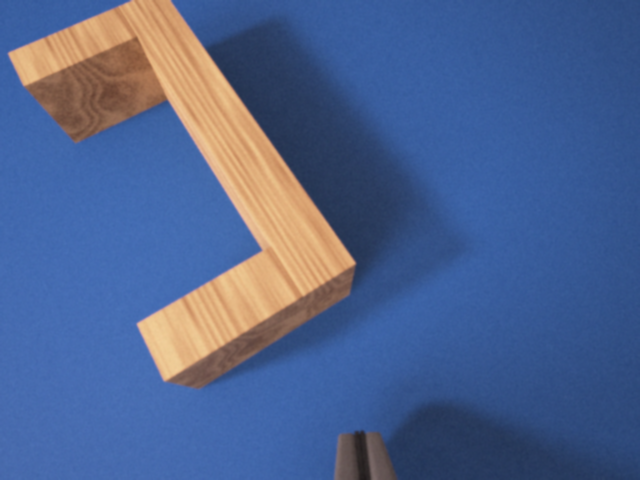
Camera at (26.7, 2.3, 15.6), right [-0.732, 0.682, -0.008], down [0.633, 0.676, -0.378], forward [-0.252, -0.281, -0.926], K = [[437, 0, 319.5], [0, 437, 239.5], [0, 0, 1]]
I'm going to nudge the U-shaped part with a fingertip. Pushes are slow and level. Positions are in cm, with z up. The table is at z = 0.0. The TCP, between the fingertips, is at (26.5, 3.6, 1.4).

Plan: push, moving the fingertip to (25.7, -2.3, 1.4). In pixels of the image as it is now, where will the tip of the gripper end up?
(250, 288)

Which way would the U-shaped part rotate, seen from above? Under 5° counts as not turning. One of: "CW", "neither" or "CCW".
neither

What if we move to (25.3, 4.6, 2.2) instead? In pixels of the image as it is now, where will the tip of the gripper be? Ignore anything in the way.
(418, 447)
